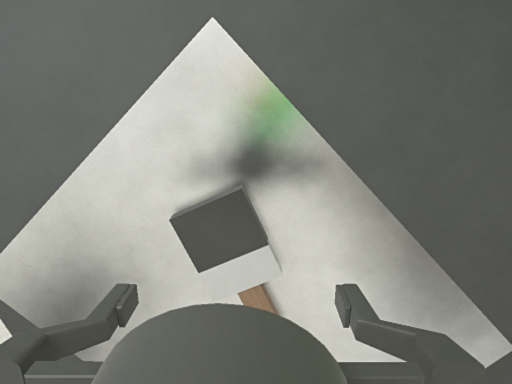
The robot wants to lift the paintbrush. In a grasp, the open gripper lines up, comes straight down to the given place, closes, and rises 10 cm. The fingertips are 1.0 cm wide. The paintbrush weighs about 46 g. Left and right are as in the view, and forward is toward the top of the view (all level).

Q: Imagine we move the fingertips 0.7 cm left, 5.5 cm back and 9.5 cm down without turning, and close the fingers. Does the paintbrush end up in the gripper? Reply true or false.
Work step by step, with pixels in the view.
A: Open fingertips: (179, 285) and (292, 285)
Their height above the table: 0.7 cm
Way in: clear.
The fingers overlap it by 0.6 cm from their tips.
Width at the pads: 4.3 cm
Once gripped, the pads press on it about 25° from head-on.
Weight: about 46 g
Center of mass: (243, 274), 0.9 cm horizontally from the middle of where it's gripped
The pads can hold that.
Answer: true
